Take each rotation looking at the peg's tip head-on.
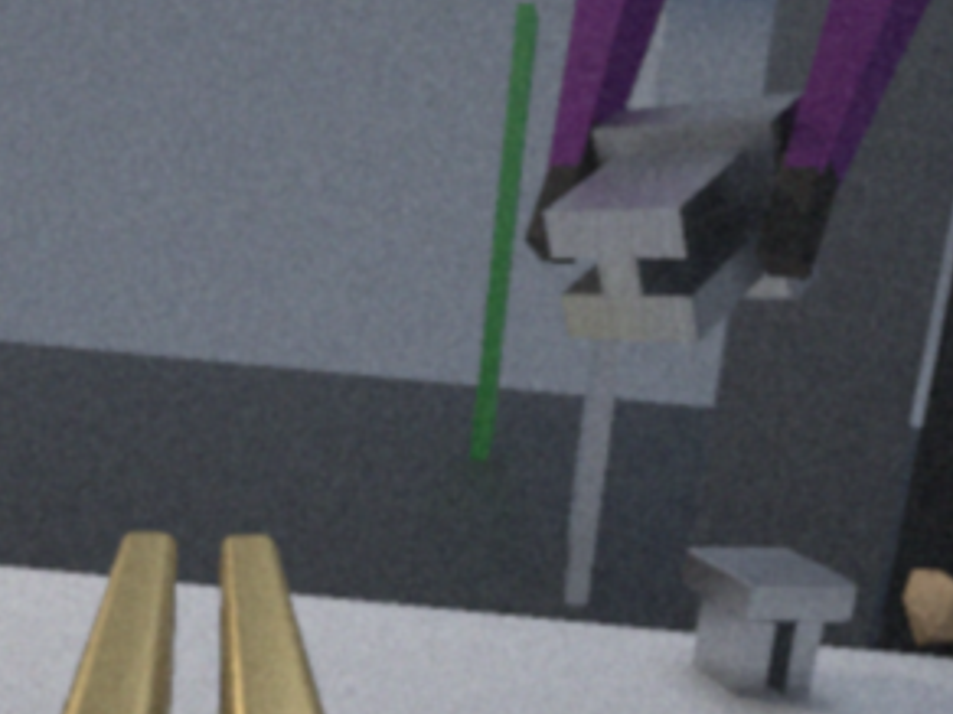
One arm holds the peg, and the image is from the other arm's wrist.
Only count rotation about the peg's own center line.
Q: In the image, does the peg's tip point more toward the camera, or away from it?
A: Toward
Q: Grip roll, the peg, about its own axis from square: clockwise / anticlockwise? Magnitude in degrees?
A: Anticlockwise, 5°
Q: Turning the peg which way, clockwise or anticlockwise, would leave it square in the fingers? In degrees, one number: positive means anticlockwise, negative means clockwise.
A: -5
